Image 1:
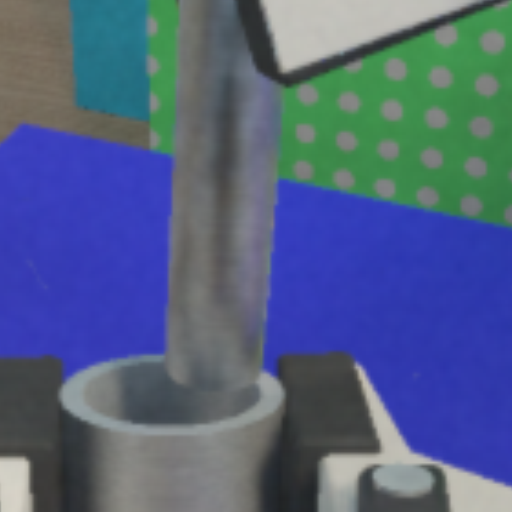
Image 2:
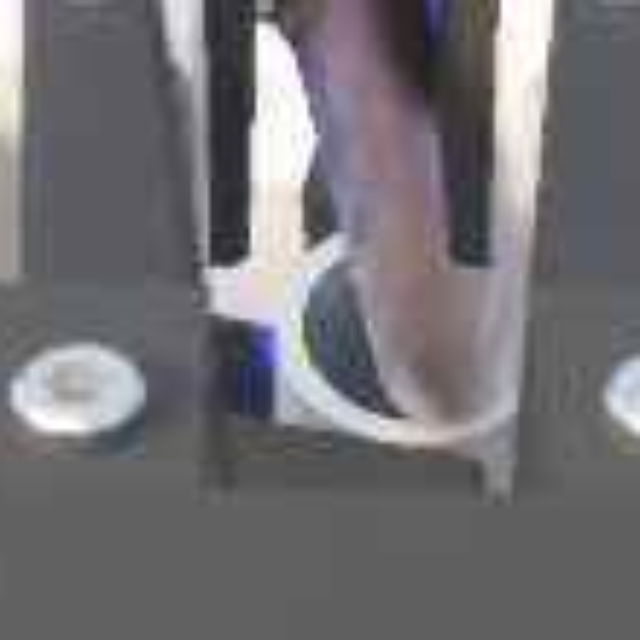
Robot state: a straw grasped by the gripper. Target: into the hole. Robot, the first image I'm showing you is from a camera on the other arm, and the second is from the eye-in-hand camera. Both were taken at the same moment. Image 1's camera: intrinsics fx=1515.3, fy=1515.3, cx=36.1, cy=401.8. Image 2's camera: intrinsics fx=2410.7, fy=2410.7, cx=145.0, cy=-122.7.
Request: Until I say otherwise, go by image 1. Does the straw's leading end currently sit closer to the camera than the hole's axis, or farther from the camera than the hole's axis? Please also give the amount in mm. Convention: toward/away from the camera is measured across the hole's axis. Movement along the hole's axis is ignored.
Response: 3.1 mm farther
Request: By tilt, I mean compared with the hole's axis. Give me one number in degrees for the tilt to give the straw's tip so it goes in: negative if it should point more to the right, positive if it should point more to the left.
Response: -2°
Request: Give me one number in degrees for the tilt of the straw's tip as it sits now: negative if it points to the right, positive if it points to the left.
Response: +2°
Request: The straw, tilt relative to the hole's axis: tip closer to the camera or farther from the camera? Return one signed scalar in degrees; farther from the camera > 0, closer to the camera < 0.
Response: 10
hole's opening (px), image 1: (170, 391)
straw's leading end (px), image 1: (213, 366)
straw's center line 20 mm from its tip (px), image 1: (225, 164)
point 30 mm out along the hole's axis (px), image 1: (169, 58)
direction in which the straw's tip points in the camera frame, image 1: [0.01, 0.85, 0.52]
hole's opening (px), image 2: (412, 326)
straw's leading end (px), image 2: (441, 369)
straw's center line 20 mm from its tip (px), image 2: (400, 196)
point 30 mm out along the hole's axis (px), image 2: (426, 56)
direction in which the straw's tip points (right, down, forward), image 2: [0.22, 0.71, 0.67]
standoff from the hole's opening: 1.3 mm
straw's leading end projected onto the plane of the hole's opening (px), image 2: (440, 379)
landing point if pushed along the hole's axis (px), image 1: (213, 379)
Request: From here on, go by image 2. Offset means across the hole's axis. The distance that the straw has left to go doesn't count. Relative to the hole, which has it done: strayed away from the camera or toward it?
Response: toward
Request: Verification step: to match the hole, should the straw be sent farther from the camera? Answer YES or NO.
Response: YES
